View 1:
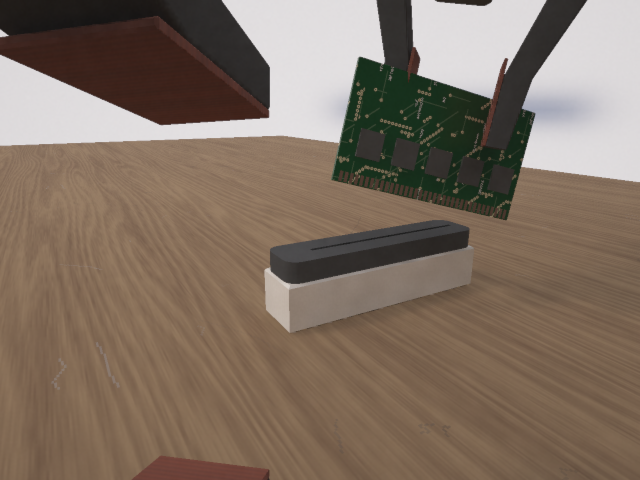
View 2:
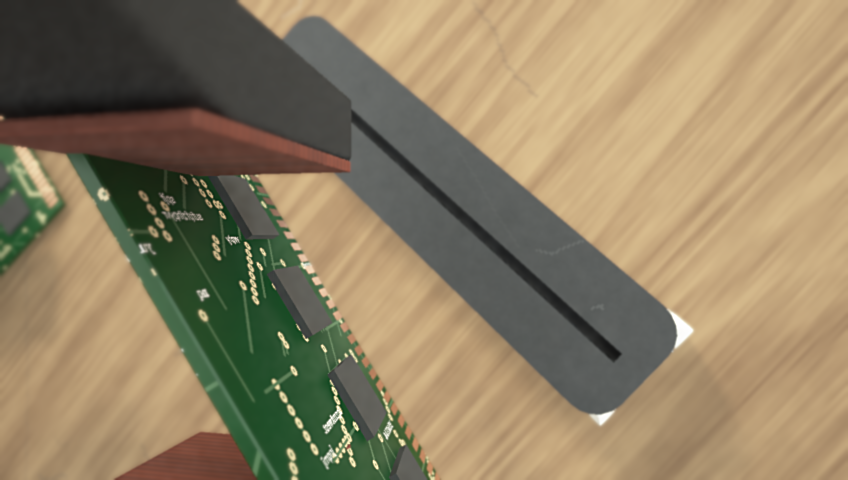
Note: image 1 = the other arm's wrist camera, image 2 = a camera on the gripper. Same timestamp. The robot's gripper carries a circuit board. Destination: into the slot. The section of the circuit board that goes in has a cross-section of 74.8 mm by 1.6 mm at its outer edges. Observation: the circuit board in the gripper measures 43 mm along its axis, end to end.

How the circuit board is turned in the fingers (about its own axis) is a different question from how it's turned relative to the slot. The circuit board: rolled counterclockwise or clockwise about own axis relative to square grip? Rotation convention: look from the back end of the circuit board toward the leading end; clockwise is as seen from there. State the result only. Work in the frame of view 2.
Counterclockwise

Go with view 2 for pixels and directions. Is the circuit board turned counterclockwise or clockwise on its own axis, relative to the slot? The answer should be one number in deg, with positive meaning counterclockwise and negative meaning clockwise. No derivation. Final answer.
-16

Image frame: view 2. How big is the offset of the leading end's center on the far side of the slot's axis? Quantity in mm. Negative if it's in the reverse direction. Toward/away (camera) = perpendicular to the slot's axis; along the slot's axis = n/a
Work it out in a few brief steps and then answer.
View 2: leading end at [318, 285], slot at [451, 206]
View 1: leading end at [424, 201], slot at [387, 236]
Let g be the gap along the axis, d the offset away from view 2's camera, and s the offset downward in view 2
s ≈ 19.6 mm
In view 2 it looks 10.0 mm out along the axis: 0.34 g + 0.91 d - 0.25 s = 10.0
In view 1 it looks 13.8 mm out along the axis: 0.96 g - 0.25 d - 0.13 s = 13.8
Solving: g = 19.4 mm, d = 9.1 mm
So: 9.1

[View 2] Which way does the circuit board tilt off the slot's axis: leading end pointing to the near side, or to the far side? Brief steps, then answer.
Leading end at [318, 285]
30 mm back along its center line: [241, 310]
If it were straight, that would be at [180, 267]
The difference has a component of 65.0 px to the near side
At about 7.95 px/mm, that's 65.0 / 7.95 = 8.2 mm
Its back end leans asin(8.2 / 30) = 16° that way, so its leading end points to the far side
So: Far side

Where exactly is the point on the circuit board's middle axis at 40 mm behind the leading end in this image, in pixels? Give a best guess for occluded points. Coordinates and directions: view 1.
[450, 94]

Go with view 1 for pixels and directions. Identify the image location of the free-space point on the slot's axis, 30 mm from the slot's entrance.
[390, 166]

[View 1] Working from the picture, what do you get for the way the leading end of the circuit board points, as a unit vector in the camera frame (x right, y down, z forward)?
[-0.22, 0.97, 0.11]

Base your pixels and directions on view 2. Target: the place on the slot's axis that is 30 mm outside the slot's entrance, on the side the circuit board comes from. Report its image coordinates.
[387, 163]

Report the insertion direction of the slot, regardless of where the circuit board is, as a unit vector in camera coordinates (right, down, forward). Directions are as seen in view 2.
[0.33, 0.15, 0.93]

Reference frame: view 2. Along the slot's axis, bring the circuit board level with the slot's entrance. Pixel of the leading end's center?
[370, 292]

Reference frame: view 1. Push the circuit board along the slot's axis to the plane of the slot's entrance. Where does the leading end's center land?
[420, 250]

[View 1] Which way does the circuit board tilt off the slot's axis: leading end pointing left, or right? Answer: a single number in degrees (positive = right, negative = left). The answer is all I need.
-10

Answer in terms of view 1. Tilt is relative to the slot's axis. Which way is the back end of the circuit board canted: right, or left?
It's canted right.
